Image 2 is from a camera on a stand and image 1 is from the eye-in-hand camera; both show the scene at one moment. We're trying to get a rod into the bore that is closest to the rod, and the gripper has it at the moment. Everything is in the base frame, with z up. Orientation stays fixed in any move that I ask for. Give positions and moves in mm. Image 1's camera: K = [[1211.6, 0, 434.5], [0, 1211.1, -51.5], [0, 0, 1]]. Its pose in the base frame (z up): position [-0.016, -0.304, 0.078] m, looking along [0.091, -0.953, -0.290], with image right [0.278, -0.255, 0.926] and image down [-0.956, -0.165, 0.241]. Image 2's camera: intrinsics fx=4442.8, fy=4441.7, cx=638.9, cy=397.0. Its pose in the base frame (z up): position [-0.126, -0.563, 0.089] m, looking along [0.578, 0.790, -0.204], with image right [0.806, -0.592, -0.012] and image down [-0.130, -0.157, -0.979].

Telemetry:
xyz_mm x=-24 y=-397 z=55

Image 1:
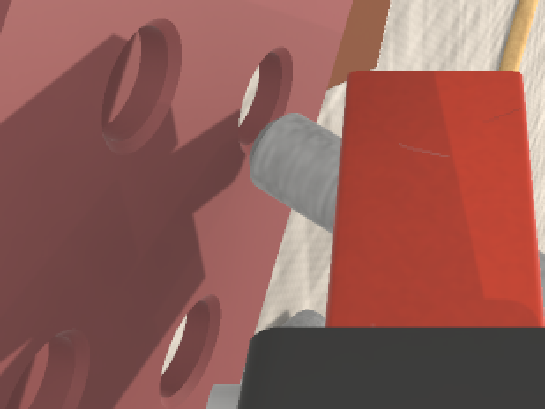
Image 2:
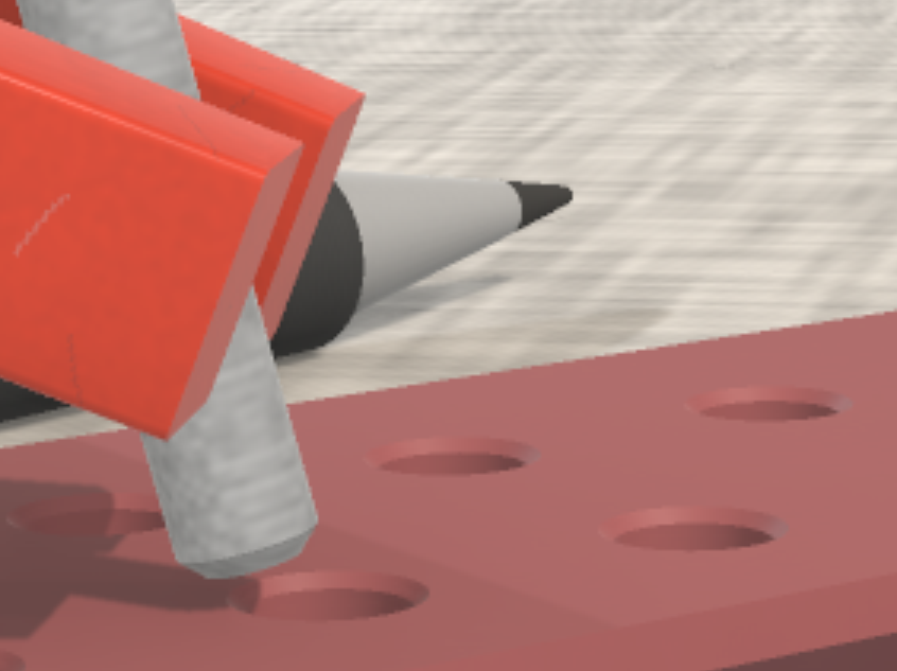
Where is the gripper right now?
x=-24 y=-397 z=55
